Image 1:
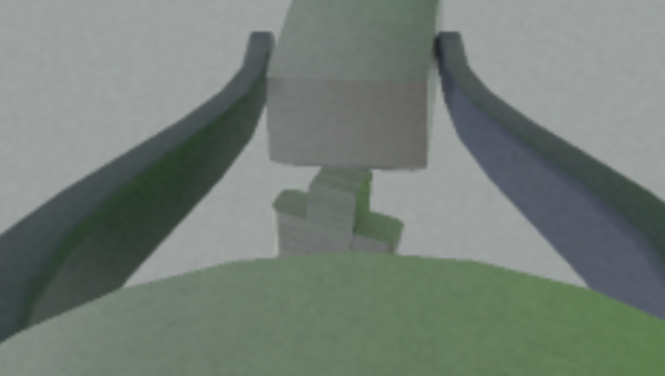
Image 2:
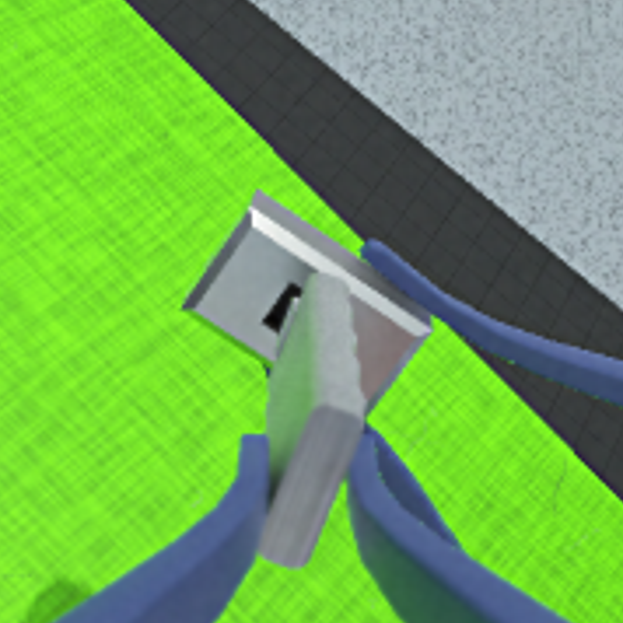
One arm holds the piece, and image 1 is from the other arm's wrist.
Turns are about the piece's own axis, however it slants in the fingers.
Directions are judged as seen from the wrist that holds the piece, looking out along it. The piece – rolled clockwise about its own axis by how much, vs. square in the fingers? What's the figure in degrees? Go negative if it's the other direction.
22
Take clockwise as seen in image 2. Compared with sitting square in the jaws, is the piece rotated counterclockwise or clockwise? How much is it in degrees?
clockwise, 22 deg
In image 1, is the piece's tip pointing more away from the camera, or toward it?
toward
